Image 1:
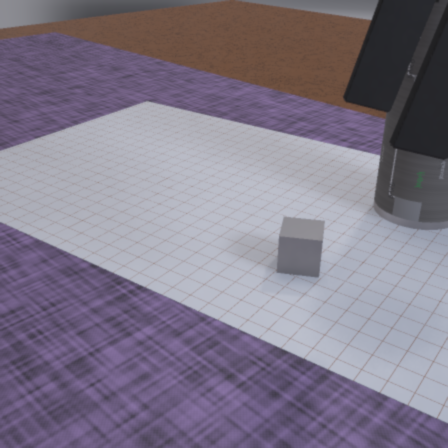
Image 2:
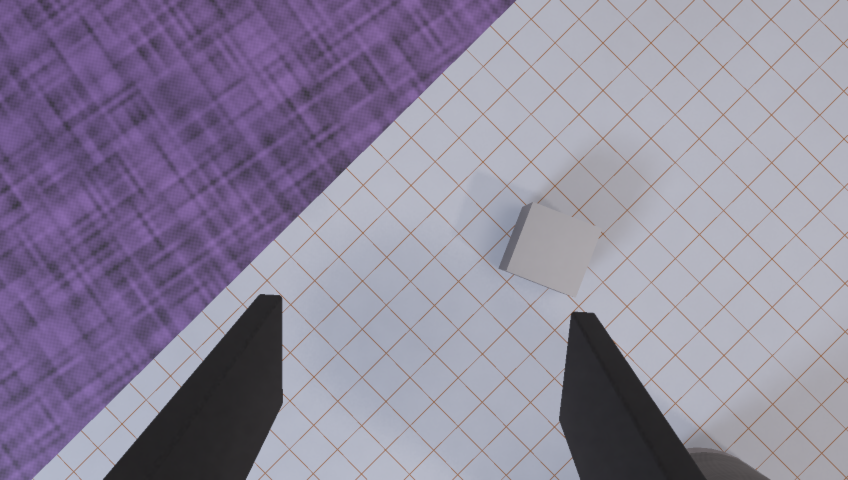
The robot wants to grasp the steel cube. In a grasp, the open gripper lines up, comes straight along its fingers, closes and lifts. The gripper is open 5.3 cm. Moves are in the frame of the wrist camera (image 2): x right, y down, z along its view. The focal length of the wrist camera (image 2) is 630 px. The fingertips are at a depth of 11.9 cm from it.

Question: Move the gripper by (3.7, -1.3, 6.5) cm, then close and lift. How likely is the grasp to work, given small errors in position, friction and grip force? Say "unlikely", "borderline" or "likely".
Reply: unlikely

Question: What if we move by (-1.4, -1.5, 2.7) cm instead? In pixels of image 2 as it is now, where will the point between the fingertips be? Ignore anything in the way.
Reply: (364, 272)

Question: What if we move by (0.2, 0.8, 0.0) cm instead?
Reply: (433, 399)

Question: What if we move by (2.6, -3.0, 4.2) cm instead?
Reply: (524, 209)

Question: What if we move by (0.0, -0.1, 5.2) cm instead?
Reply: (423, 316)
